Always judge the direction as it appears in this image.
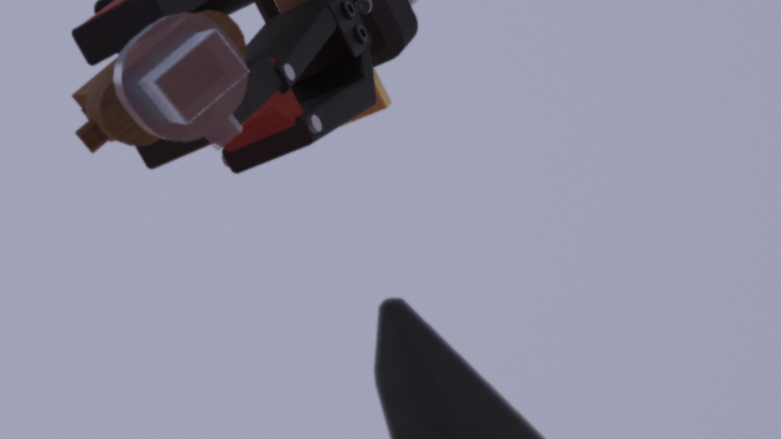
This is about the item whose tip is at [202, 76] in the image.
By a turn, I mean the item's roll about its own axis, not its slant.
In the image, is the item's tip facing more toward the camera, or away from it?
toward
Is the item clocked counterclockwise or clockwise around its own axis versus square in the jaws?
counterclockwise
